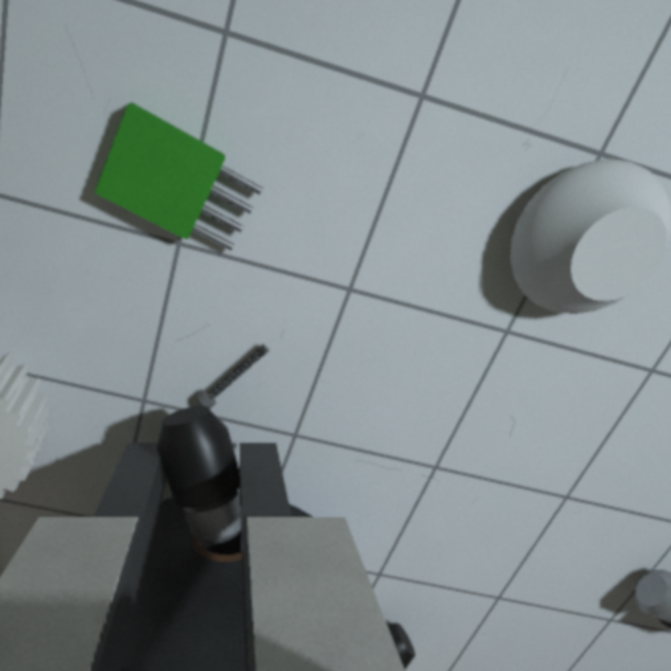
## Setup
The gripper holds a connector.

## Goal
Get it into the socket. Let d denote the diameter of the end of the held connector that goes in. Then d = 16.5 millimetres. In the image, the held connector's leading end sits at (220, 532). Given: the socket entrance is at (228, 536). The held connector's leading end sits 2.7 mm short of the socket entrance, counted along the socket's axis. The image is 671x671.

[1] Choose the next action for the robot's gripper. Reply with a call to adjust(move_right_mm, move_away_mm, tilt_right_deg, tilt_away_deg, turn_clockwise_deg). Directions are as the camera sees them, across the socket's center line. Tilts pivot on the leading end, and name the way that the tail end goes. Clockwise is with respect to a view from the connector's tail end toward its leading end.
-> adjust(2.0, 1.0, 11, -10, 0)
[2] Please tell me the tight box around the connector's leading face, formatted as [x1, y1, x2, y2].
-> [201, 521, 240, 543]
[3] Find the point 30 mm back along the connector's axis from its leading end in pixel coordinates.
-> (192, 438)
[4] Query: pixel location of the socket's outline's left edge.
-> (199, 538)
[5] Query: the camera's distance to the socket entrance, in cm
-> 18.8 cm
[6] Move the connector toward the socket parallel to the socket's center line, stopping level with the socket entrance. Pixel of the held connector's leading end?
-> (221, 539)
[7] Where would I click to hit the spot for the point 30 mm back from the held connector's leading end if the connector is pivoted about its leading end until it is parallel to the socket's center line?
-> (214, 443)
